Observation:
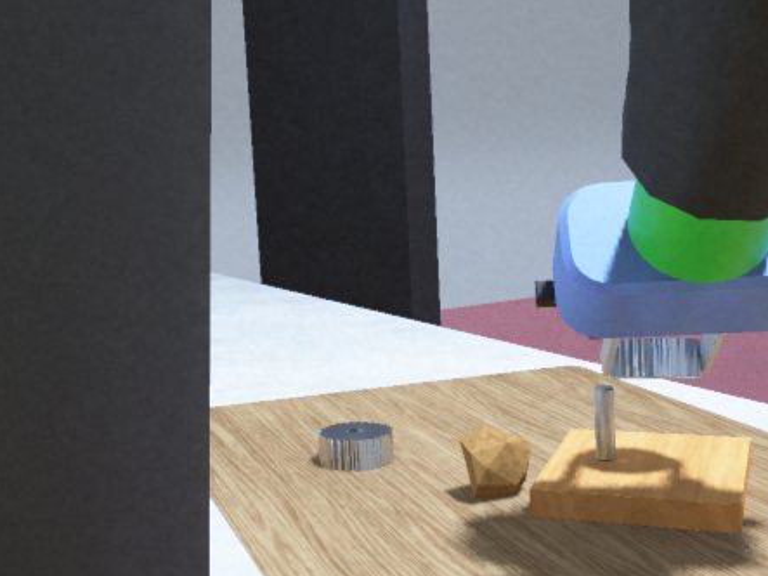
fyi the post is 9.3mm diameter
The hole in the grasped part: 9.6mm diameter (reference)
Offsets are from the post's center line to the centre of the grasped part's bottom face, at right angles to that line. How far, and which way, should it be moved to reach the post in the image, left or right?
21.9 mm left
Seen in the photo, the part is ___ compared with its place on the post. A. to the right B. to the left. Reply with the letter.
A
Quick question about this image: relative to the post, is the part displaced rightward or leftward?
It's displaced rightward.
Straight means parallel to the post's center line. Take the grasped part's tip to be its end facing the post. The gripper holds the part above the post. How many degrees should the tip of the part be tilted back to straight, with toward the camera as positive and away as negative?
-15°
